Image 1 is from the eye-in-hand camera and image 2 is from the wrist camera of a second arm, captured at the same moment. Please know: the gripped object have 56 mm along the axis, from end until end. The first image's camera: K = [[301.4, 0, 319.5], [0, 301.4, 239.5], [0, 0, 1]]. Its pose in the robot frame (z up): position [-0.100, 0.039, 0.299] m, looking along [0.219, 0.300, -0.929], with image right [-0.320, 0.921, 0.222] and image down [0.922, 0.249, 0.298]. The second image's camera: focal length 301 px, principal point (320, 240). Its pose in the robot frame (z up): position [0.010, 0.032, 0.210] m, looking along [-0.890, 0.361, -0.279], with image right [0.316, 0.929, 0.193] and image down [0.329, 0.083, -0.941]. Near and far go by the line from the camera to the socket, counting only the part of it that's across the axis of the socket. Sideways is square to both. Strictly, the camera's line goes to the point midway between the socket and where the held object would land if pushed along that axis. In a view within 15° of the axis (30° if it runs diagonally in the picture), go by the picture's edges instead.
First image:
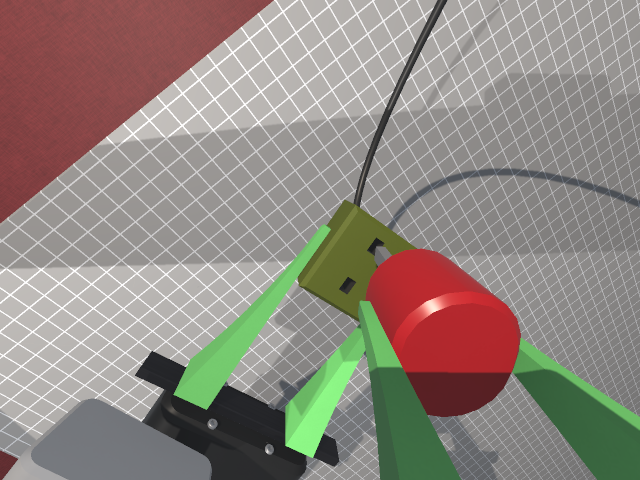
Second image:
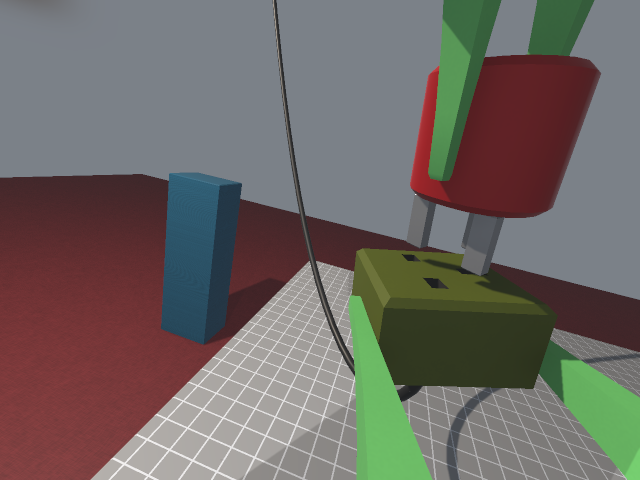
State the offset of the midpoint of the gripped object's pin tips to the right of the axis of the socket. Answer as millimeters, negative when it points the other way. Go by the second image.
2
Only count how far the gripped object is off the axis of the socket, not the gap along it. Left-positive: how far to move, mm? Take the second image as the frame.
2 mm
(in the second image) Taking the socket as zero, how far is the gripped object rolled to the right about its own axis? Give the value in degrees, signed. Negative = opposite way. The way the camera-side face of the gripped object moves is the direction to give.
31.2
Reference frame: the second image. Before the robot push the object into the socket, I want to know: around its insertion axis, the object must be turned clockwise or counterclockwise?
Clockwise
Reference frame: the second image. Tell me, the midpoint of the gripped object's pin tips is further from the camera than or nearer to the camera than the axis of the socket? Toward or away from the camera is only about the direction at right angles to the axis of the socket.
further
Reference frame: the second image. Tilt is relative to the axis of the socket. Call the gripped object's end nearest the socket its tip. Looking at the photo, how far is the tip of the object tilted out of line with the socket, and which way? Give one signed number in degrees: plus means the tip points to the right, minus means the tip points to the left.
-1.8°
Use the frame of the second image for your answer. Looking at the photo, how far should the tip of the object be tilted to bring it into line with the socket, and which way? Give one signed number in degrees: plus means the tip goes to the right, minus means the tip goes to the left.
1.8°
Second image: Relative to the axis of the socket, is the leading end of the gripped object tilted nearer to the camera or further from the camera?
further
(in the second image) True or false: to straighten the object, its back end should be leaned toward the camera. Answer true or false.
false
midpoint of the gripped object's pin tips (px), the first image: (397, 277)
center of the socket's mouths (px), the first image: (377, 276)
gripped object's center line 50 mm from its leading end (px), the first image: (446, 349)
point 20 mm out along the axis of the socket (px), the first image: (393, 294)
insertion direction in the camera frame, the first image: [-0.13, -0.23, 0.96]
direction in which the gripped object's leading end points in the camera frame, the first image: [-0.05, -0.30, 0.95]
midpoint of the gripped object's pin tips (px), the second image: (459, 251)
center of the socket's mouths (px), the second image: (449, 270)
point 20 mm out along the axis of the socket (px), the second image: (461, 211)
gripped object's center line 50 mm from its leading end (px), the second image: (500, 92)
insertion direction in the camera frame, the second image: [-0.07, 0.96, 0.28]
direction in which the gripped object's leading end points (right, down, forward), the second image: [-0.05, 0.92, 0.38]
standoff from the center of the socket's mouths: 5 mm
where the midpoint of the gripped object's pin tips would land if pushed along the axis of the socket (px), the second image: (456, 265)
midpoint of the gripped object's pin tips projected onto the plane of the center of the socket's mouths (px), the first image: (392, 273)
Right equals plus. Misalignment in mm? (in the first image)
7 mm
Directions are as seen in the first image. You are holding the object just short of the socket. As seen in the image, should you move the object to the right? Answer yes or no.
No
